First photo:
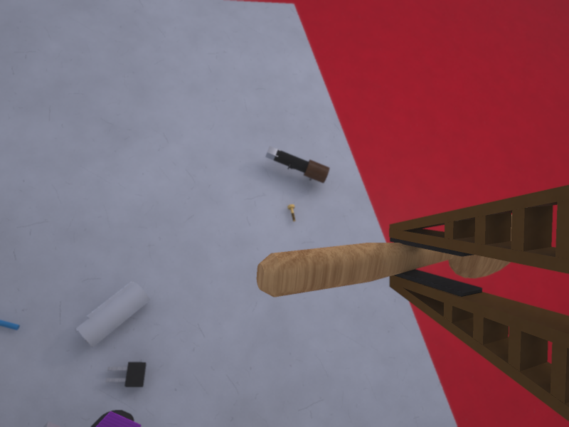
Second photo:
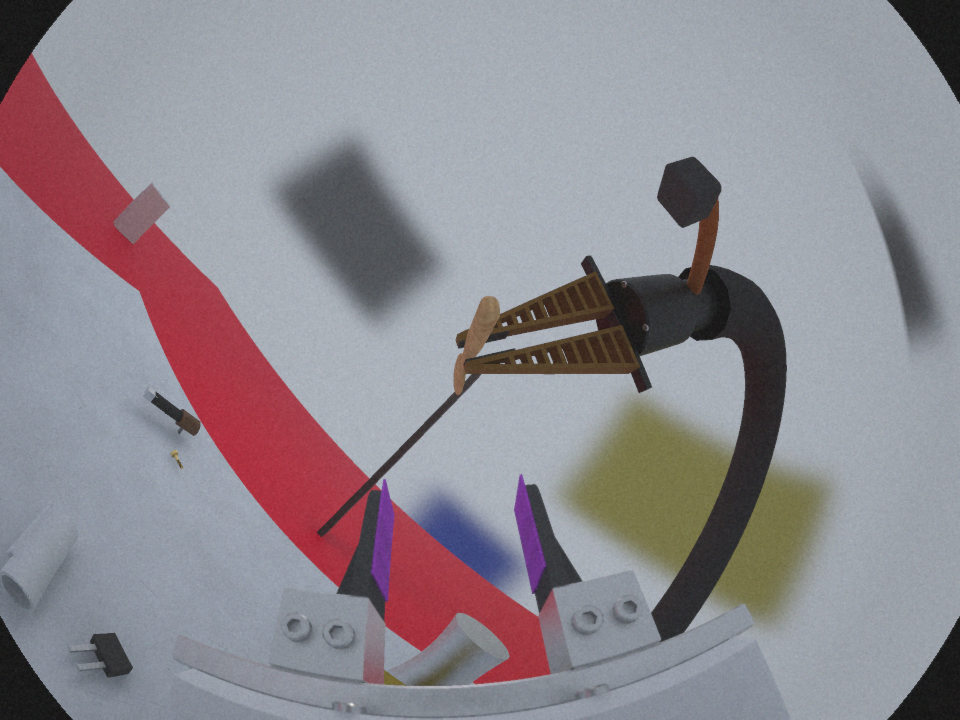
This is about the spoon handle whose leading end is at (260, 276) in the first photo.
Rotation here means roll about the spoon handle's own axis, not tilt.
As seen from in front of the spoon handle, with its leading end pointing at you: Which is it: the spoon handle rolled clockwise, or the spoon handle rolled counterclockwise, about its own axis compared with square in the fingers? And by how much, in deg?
15 degrees clockwise
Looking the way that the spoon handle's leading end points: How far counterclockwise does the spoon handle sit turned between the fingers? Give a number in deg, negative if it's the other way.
15
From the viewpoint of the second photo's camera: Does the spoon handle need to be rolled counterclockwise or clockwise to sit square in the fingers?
Counterclockwise
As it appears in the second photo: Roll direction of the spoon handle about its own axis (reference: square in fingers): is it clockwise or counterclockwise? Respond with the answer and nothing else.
Clockwise
